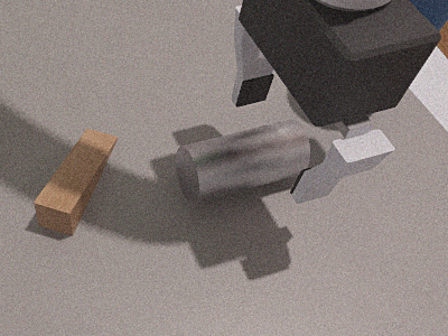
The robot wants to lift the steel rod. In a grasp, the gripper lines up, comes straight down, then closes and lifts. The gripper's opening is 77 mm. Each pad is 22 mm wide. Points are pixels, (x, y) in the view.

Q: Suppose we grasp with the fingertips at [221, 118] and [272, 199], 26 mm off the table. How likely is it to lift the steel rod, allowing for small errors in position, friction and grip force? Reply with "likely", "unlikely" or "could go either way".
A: could go either way
